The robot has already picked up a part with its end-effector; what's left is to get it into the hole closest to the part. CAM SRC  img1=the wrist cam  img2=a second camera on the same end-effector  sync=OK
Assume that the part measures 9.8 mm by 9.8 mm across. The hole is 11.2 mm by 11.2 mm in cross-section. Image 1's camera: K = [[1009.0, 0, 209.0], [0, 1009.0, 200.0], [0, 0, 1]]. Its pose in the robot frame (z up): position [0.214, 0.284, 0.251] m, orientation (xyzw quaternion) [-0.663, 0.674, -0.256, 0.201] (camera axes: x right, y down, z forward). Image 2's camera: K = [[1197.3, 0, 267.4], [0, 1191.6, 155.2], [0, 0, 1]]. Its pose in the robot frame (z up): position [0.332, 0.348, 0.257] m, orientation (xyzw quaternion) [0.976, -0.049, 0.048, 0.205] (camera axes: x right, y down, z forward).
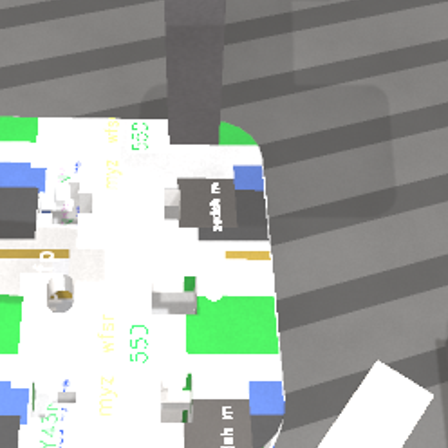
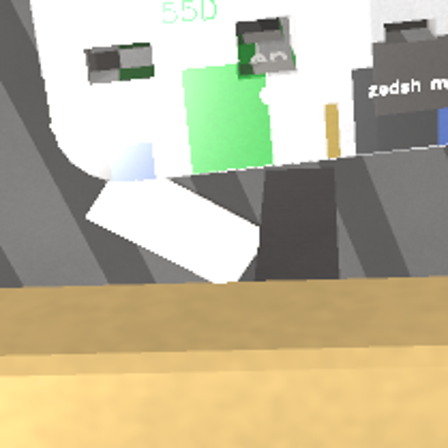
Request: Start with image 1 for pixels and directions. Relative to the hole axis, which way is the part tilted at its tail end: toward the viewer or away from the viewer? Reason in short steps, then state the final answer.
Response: Tip at (194, 125)
30 mm back along its center line: (194, 28)
If it were straight, that would be at (203, 10)
The difference has a component of 17.3 px toward the viewer
At about 3.9 px/mm, that's 17.3 / 3.9 = 4.4 mm
Its tail end leans asin(4.4 / 30) = 8° that way, so its tip points away from the viewer
Answer: toward
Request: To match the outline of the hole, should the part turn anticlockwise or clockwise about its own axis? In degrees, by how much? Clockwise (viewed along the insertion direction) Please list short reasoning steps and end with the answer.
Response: Across its tip, its midline runs from (169, 124) to (218, 125)
Matched to the hole, that would run from (169, 125) to (218, 124)
So it's rolled about 2° clockwise
Answer: 2 deg anticlockwise
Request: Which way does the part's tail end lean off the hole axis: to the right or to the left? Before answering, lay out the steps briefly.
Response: Tip at (194, 125)
30 mm back along its center line: (194, 28)
If it were straight, that would be at (203, 10)
The difference has a component of 7.4 px to the left
At about 5.75 px/mm, that's 7.4 / 5.75 = 1.3 mm
Its tail end leans asin(1.3 / 30) = 2° that way, so its tip points to the right
Answer: left
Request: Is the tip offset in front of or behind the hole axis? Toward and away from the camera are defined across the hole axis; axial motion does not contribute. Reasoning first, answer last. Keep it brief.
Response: Image 1: tip at (194, 125), hole at (174, 294)
Image 2: tip at (301, 199), hole at (266, 47)
Let g be the gap along the axis, d the offset away from image 1's camera, and s the offset to the right in image 1
s ≈ 1.3 mm
In image 1 it looks 33.6 mm out along the axis: 0.54 g + 0.84 d = 33.6
In image 2 it looks -2.8 mm across the axis (right is positive): 0.94 d - 0.33 s = -2.8
Solving: g = 66.1 mm, d = -2.5 mm
Answer: in front
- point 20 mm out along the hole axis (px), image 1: (177, 248)
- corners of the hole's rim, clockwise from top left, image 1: (152, 275), (195, 275), (197, 313), (152, 313)
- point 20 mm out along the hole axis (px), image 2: (278, 81)
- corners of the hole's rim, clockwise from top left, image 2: (235, 22), (292, 16), (296, 70), (240, 77)
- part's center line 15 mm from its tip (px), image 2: (300, 243)
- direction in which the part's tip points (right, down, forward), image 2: [0.03, -0.36, 0.93]
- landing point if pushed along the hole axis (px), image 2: (253, 53)
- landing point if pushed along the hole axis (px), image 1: (178, 302)
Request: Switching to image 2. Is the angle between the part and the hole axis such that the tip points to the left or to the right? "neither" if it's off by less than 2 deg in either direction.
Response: right
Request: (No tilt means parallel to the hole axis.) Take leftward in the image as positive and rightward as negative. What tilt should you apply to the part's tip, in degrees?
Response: 7°
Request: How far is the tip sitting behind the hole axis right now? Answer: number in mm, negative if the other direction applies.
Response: 0.5
